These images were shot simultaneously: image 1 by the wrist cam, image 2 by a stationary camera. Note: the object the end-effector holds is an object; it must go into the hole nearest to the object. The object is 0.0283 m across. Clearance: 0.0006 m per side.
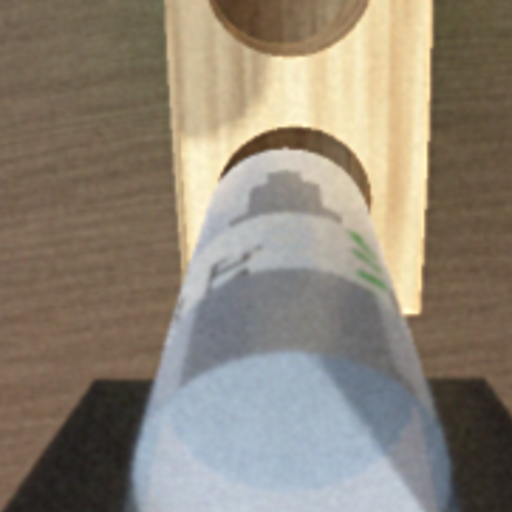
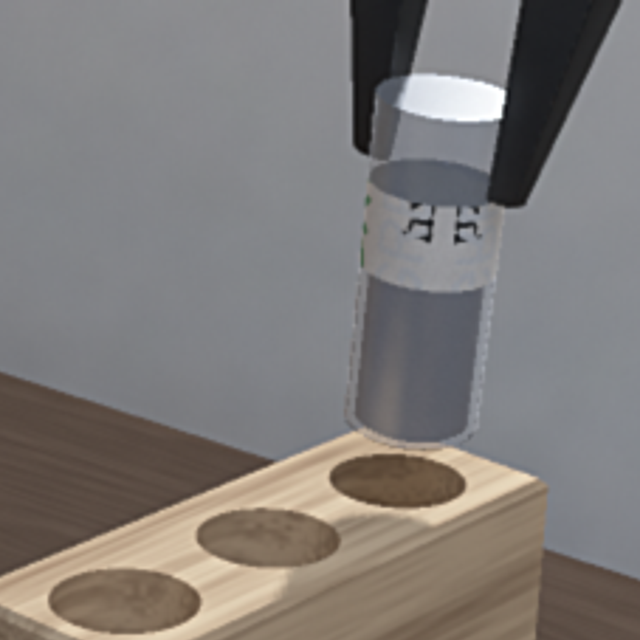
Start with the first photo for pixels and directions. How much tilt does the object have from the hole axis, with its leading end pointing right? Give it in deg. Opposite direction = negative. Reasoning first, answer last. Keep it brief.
Leading end at [286, 227]
50 mm back along its center line: [289, 372]
If it were straight, that would be at [312, 369]
The difference has a component of 23.3 px left
At about 8.88 px/mm, that's 23.3 / 8.88 = 2.6 mm
Its rear end leans asin(2.6 / 50) = 3° that way, so its leading end points right
=> 3
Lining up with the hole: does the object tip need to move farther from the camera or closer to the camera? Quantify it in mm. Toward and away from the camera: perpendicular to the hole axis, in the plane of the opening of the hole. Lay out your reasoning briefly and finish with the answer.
The first photo: leading end at [286, 227], hole at [293, 203]
The second photo: leading end at [410, 424], hole at [397, 480]
Let g be the gap along the axis, d the offset away from the first photo's camera, and s the offset to the right in the first photo
s ≈ -2.1 mm
In the first photo it looks 3.9 mm out along the axis: 0.29 g + 0.96 d + 0.02 s = 3.9
In the second photo it looks 11.9 mm out along the axis: 0.92 g + 0.35 d + 0.18 s = 11.9
Solving: g = 13.3 mm, d = 0.1 mm
=> Closer, 0.1 mm
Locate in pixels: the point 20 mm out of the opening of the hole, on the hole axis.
[301, 237]
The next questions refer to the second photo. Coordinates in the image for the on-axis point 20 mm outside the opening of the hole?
[403, 393]
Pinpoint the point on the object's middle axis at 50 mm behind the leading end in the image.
[435, 200]
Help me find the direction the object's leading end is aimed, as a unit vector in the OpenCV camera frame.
[-0.11, 0.87, 0.47]
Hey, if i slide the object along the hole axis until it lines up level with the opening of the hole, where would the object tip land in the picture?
[406, 483]
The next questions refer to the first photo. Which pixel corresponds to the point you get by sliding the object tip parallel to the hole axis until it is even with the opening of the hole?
[282, 205]
